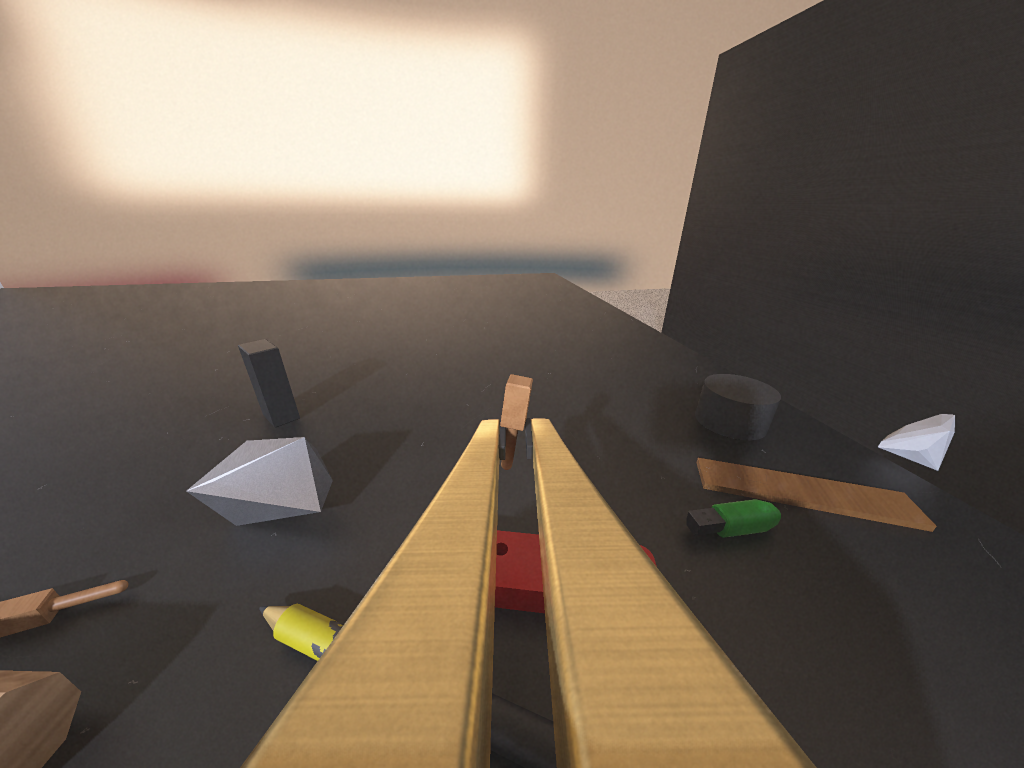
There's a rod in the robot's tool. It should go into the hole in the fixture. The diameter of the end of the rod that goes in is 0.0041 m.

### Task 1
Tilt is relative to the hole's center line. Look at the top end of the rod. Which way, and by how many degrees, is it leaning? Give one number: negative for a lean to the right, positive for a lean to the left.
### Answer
-7°
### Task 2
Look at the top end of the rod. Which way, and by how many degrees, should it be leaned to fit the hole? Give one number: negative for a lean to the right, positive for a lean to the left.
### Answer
+7°
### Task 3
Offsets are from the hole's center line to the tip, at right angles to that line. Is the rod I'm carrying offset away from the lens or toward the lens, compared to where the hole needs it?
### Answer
It's offset away from the lens.
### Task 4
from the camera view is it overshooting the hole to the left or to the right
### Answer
to the right
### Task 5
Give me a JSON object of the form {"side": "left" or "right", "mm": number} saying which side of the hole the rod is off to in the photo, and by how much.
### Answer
{"side": "right", "mm": 2.1}
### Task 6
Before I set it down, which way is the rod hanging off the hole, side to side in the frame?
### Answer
Right
